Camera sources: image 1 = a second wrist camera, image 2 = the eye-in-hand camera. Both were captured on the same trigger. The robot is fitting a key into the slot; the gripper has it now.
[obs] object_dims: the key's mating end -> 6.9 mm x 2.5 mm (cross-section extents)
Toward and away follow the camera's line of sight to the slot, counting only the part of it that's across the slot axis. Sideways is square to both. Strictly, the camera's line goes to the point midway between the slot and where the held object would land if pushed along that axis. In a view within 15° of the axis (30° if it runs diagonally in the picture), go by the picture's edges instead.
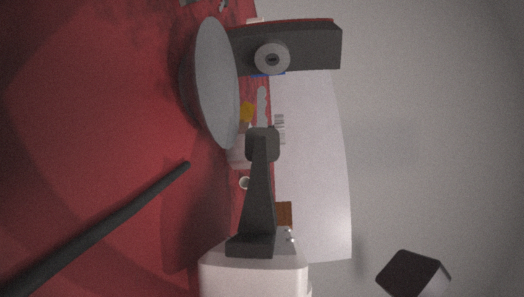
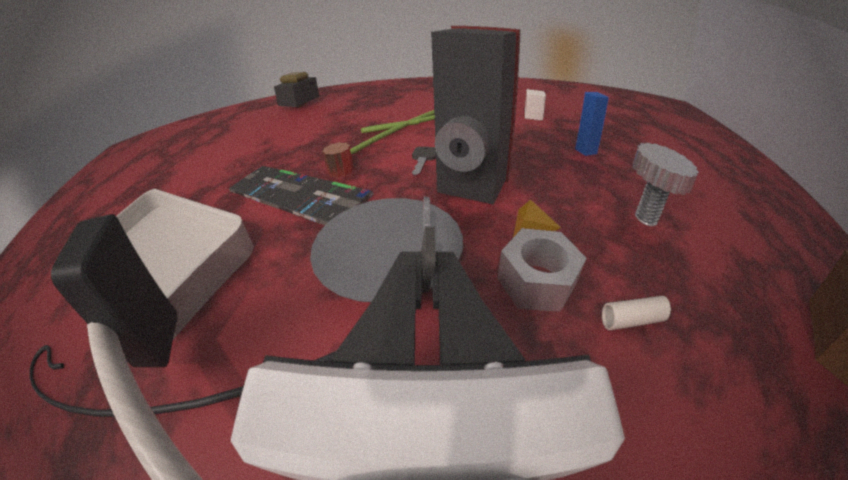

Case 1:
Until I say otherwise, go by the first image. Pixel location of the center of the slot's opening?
x=272, y=59

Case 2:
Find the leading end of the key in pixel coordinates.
x=262, y=87

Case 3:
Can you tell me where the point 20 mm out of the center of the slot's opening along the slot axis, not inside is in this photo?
x=272, y=69

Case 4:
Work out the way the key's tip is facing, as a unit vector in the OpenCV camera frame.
[0.00, -0.96, 0.26]

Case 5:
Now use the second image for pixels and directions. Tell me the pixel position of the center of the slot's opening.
x=459, y=148

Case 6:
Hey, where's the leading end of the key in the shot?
x=426, y=198

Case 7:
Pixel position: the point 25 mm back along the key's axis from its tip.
x=426, y=231

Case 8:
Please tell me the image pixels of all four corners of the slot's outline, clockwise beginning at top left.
x=456, y=142, x=461, y=142, x=461, y=153, x=456, y=153

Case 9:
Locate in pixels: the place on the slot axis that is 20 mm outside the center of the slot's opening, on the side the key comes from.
x=446, y=161

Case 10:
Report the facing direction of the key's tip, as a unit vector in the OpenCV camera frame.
[0.00, -0.68, 0.73]

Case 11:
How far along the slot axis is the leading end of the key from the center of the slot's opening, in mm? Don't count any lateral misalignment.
46.7 mm

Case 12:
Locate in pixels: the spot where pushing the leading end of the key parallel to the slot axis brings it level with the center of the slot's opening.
x=458, y=159

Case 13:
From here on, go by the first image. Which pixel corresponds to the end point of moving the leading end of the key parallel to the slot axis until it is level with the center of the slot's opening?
x=263, y=60

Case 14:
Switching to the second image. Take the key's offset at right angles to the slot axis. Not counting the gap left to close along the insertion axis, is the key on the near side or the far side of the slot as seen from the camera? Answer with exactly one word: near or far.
far

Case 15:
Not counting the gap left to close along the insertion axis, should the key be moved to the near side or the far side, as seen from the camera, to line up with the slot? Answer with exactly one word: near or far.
near

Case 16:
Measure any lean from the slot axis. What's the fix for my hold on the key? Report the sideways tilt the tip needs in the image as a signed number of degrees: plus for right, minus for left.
22°

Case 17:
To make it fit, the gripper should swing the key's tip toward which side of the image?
Right

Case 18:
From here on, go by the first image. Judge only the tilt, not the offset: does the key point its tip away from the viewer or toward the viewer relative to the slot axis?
toward
